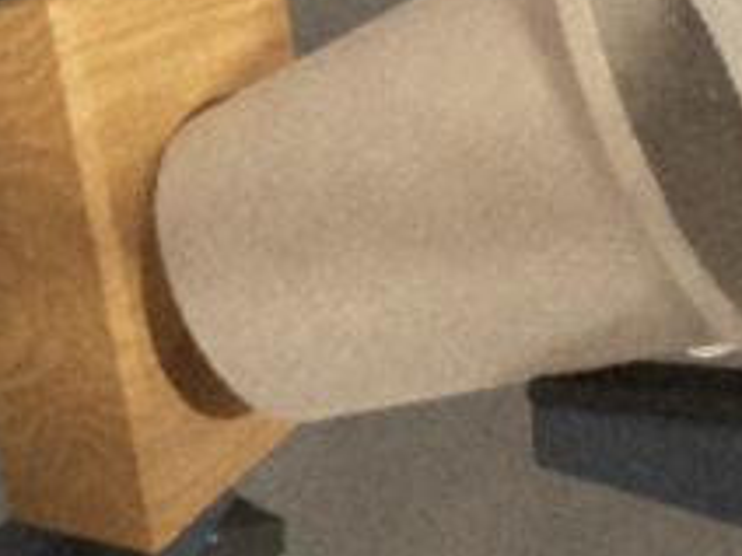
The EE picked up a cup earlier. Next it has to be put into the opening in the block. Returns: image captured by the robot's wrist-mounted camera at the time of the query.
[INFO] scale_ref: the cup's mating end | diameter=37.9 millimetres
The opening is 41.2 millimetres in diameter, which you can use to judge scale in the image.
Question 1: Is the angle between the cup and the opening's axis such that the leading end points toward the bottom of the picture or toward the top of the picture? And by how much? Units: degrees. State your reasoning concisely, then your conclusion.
Leading end at (260, 263)
30 mm back along its center line: (503, 176)
If it were straight, that would be at (522, 272)
The difference has a component of 95.4 px toward the top of the picture
At about 9.82 px/mm, that's 95.4 / 9.82 = 9.7 mm
Its rear end leans asin(9.7 / 30) = 19° that way, so its leading end points toward the bottom of the picture
=> 19 degrees down

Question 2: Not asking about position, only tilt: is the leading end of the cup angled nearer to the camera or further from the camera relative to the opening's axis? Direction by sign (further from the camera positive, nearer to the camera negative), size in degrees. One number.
3

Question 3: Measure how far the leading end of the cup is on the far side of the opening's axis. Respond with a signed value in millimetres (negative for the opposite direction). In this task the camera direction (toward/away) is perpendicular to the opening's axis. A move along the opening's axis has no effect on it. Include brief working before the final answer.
Leading end at (260, 263), opening at (235, 256)
Gap along the axis ≈ 7.3 mm
Pushed straight in, it lands at (208, 261)
Its miss has a component of 27.2 px nearer to the camera
Scale that way ≈ 4.31 px/mm
Offset = 27.2 / 4.31 = 6.3 mm
=> -6.3

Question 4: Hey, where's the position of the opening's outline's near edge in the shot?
(140, 253)

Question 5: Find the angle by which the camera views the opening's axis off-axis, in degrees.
59

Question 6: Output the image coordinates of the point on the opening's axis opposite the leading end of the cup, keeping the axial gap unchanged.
(287, 258)
